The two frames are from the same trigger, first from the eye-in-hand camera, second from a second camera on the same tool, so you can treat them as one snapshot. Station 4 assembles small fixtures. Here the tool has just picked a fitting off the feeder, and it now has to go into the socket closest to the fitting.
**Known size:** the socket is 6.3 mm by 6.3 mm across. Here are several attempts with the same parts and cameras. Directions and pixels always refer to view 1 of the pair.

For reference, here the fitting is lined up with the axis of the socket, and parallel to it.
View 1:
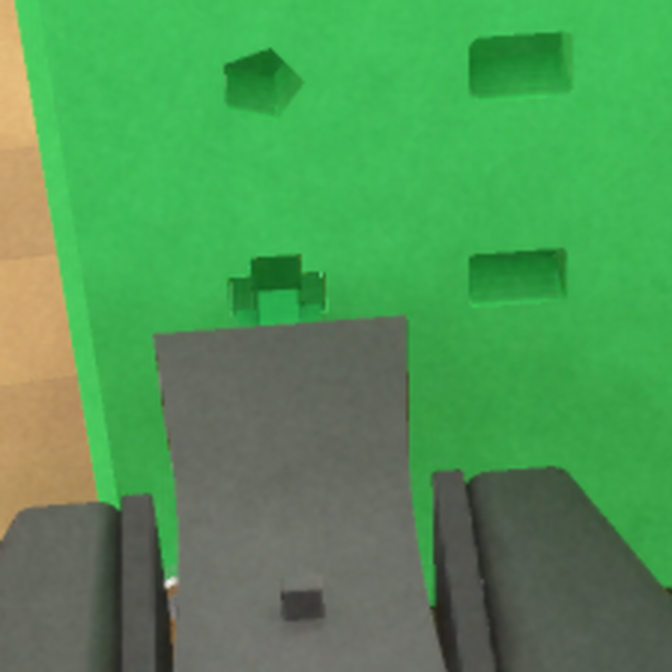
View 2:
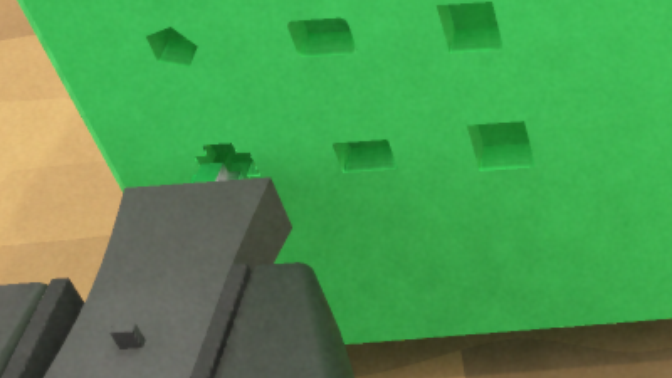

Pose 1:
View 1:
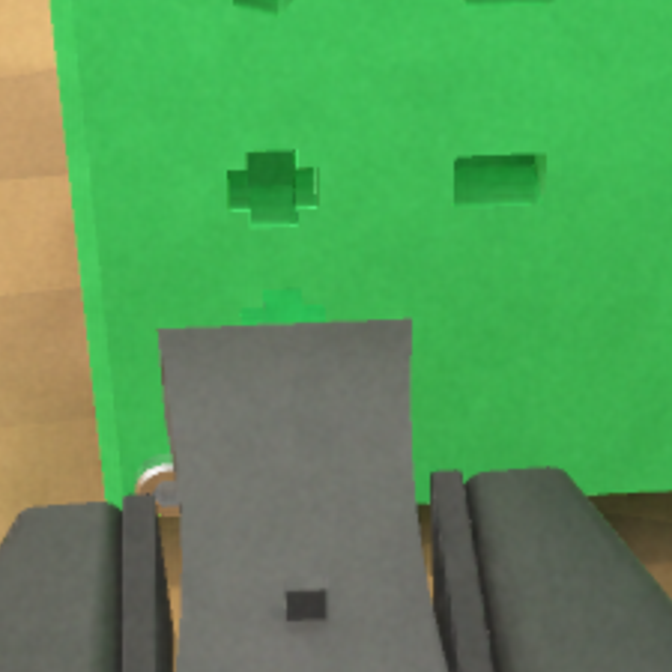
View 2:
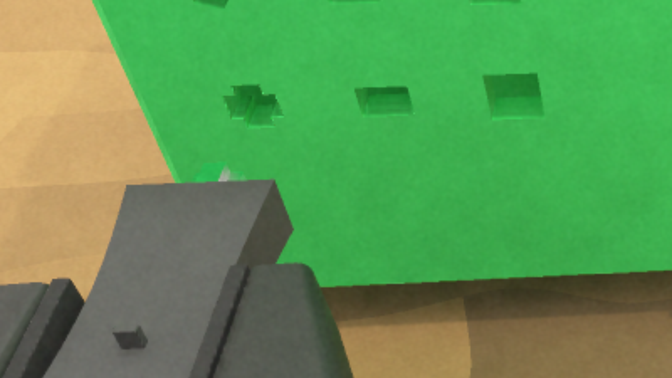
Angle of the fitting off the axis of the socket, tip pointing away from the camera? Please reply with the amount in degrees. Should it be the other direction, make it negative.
0

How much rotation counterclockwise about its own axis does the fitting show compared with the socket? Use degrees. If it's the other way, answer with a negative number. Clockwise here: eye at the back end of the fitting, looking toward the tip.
0

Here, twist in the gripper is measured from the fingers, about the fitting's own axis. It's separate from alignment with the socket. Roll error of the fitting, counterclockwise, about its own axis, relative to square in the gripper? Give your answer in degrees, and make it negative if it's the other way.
-2

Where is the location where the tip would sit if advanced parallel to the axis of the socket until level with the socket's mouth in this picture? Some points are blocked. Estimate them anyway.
(272, 189)

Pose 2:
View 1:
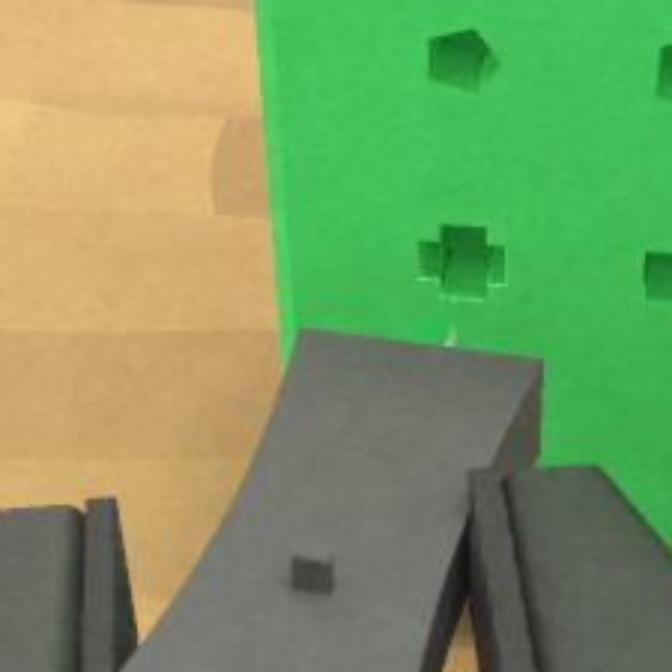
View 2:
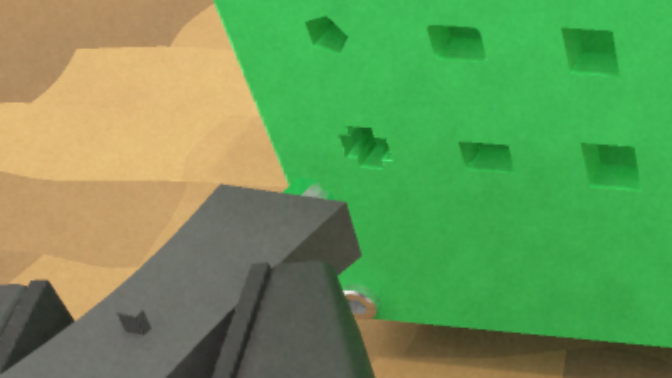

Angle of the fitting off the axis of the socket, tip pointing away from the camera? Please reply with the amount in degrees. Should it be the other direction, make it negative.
4

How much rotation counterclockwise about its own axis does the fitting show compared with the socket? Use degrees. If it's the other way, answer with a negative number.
0

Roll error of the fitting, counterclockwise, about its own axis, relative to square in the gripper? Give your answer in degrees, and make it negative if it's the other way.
-2

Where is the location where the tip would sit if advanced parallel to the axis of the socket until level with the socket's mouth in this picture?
(464, 237)
